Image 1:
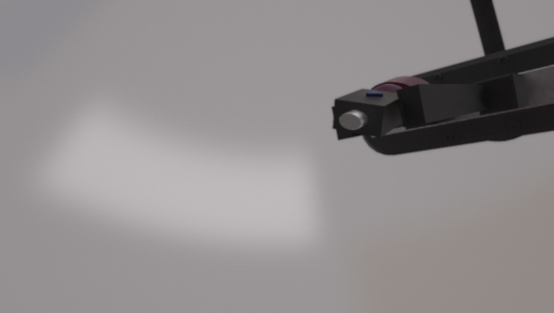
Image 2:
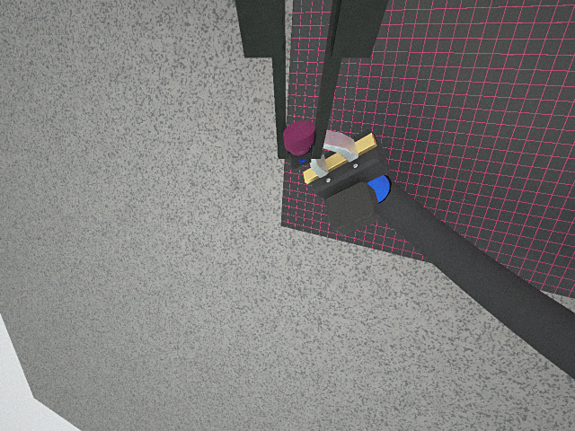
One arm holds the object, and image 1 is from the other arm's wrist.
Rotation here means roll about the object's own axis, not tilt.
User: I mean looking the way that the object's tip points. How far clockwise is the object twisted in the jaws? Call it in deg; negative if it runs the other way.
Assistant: -21
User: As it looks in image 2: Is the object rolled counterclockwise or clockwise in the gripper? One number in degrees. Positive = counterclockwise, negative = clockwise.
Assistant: +21
